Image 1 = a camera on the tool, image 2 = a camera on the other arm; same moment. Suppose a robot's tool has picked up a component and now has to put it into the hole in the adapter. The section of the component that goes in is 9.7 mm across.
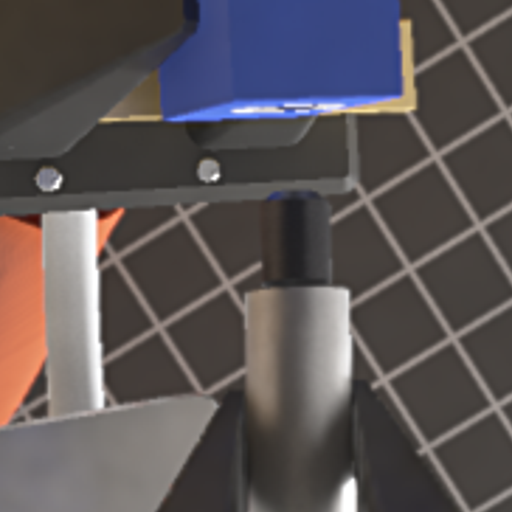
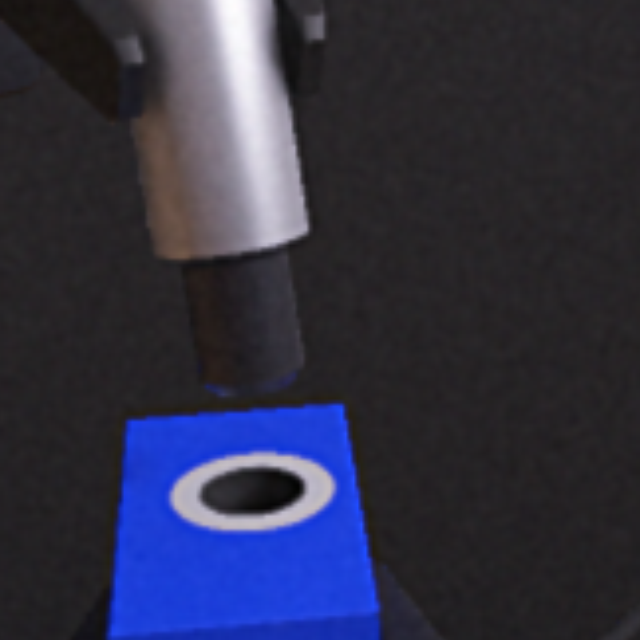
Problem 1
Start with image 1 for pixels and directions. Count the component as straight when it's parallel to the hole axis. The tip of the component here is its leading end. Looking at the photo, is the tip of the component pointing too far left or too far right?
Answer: It's pointing too far right.
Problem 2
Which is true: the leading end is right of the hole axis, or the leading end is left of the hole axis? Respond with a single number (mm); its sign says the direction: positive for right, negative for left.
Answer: 0.2
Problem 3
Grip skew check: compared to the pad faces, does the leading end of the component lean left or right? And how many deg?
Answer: right, 2°
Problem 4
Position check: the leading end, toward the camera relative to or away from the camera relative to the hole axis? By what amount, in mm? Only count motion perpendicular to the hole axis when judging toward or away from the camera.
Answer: away, 2.2 mm
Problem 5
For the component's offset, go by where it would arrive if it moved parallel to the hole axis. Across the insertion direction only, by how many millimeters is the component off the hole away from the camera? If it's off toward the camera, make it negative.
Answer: +2.2 mm
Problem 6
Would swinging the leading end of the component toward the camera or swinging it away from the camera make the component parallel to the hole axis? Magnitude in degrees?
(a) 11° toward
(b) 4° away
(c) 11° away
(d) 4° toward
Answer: a
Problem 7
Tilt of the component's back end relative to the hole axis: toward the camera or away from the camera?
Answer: toward
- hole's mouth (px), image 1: [288, 108]
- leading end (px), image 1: [294, 194]
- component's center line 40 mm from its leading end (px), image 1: [300, 485]
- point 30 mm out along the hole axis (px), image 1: [300, 323]
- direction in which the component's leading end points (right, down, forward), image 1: [-0.05, -0.98, 0.21]
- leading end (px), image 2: [254, 386]
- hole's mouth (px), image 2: [252, 491]
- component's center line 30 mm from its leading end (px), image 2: [202, 67]
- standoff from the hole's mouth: 12.0 mm
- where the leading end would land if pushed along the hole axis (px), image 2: [262, 500]
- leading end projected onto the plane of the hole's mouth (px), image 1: [289, 109]
